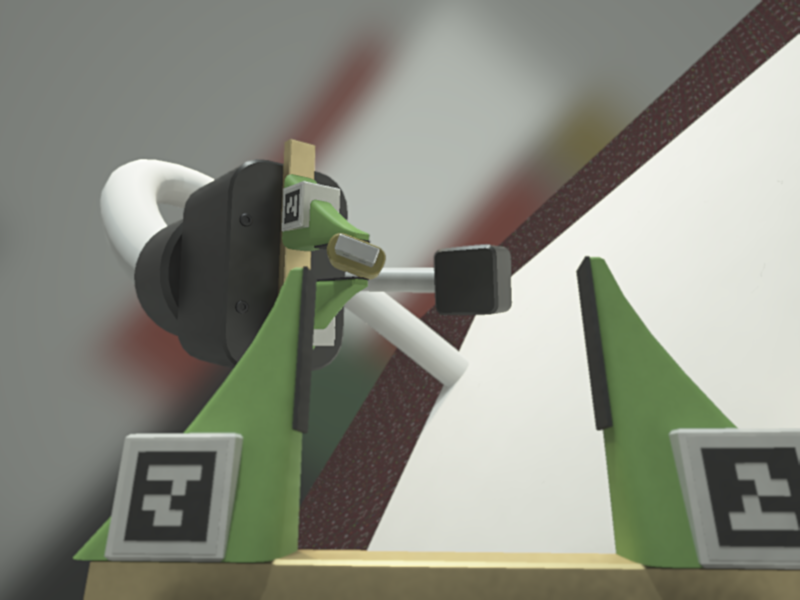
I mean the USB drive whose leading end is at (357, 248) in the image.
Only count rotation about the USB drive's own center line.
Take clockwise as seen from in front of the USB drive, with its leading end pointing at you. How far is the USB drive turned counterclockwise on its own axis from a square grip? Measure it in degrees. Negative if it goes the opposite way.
-18
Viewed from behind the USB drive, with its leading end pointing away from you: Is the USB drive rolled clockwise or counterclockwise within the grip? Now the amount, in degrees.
counterclockwise, 18°
